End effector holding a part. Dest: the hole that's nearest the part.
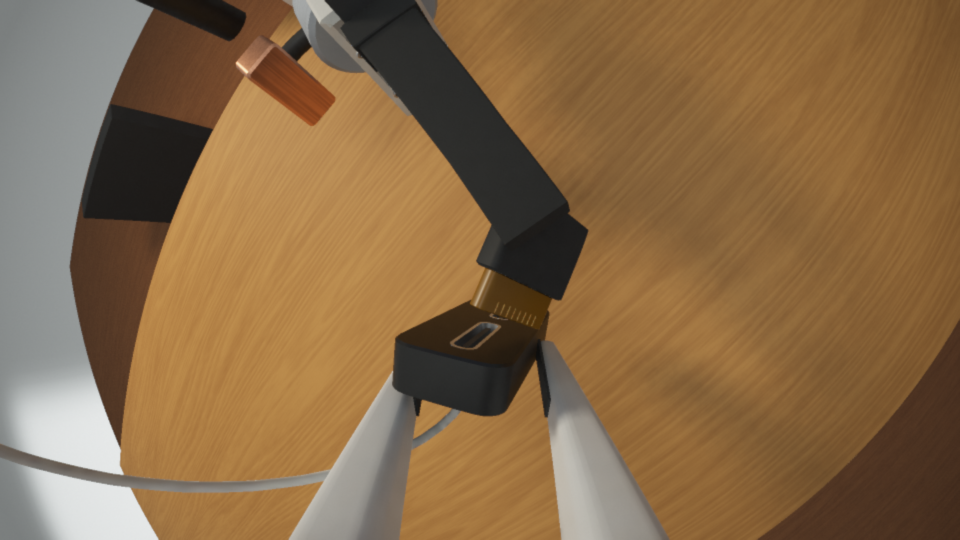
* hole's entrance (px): x=478, y=334
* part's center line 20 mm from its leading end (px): x=531, y=261
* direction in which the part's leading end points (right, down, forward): [-0.39, 0.92, -0.02]
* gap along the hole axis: 7 mm
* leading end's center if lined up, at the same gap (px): x=480, y=312
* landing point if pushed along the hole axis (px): x=503, y=339

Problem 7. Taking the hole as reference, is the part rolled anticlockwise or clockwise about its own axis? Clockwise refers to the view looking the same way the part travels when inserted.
clockwise

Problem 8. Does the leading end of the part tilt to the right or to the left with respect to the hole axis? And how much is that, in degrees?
left, 15 deg

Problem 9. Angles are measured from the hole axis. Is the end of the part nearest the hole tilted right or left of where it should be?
left

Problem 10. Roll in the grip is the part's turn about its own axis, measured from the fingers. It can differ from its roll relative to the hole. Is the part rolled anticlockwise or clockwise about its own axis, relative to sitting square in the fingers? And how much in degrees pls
clockwise, 30 deg

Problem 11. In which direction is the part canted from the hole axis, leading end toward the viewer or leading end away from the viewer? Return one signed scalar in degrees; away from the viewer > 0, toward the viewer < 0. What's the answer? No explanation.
-10

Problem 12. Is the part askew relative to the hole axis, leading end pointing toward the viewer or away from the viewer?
toward

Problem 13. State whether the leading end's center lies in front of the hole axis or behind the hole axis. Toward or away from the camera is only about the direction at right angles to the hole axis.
in front
